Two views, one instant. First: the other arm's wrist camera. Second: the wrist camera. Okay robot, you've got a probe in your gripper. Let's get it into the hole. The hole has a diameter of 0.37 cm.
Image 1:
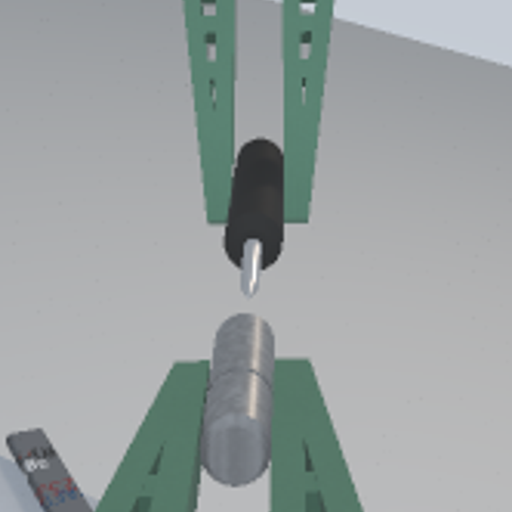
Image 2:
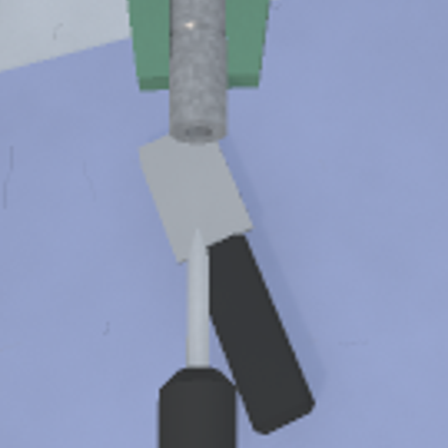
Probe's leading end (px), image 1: (248, 297)
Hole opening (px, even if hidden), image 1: (244, 343)
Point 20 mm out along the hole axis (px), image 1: (250, 276)
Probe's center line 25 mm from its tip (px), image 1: (254, 229)
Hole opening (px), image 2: (198, 132)
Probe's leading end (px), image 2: (198, 227)
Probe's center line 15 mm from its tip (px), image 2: (198, 348)
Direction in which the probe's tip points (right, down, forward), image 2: [-0.04, -0.87, 0.49]
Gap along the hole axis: 13 mm
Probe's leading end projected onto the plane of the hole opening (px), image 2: (198, 131)
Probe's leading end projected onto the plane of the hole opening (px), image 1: (244, 342)

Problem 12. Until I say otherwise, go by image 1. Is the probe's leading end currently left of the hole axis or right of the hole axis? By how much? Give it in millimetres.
0 mm
